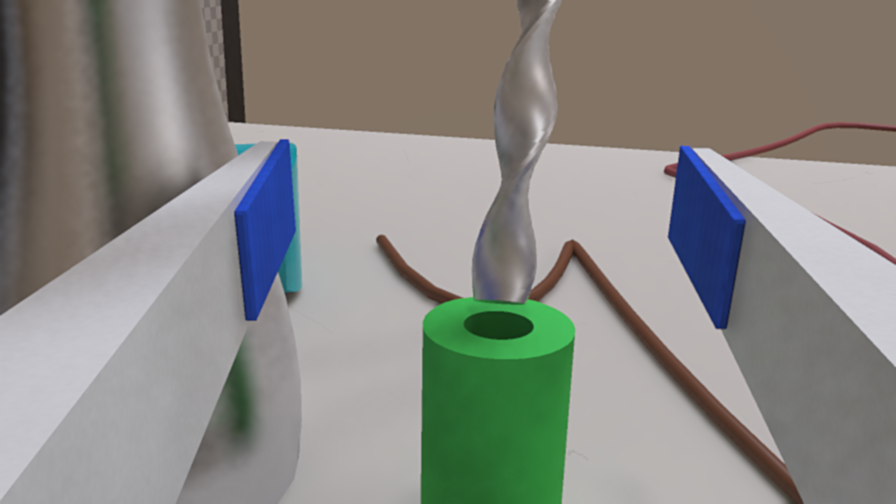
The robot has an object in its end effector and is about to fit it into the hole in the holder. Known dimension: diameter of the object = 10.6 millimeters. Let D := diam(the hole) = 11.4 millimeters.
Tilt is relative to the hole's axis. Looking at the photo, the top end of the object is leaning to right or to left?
right
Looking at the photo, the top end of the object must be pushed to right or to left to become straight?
left
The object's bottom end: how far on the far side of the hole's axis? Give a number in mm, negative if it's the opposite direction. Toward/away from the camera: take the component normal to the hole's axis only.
+1
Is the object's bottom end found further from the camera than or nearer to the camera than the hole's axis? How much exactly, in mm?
further, 1 mm
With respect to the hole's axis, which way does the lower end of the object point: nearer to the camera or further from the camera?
nearer
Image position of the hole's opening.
[498, 324]
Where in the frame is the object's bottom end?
[499, 302]
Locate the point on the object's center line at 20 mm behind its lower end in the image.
[515, 182]
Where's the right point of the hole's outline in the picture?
[533, 326]
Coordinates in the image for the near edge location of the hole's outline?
[498, 339]
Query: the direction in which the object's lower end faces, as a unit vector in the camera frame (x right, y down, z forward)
[-0.14, 0.98, -0.15]
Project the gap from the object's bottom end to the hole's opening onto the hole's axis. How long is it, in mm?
3 mm
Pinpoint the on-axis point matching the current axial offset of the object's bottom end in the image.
[499, 305]
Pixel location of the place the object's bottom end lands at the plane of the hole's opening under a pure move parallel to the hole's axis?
[498, 321]
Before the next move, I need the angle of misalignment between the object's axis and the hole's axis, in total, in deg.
29°
